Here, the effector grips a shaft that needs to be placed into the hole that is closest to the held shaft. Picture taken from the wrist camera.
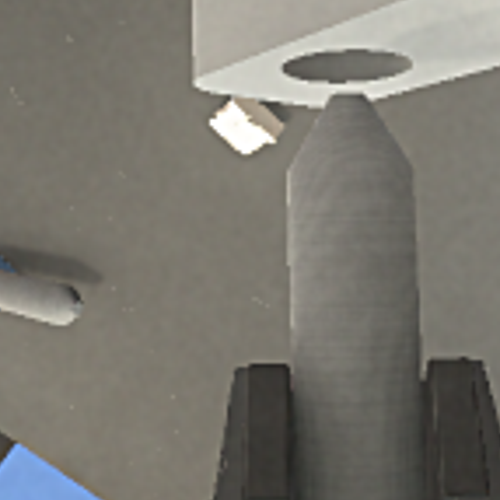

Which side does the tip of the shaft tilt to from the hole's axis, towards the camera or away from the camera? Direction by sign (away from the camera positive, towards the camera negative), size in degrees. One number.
0.0
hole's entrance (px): (346, 67)
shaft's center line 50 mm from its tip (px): (358, 430)
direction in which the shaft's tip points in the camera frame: [-0.03, -1.00, 0.06]
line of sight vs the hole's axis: 75.7°
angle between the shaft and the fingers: 31.1°
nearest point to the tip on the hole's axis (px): (347, 96)
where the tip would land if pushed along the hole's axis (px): (346, 67)
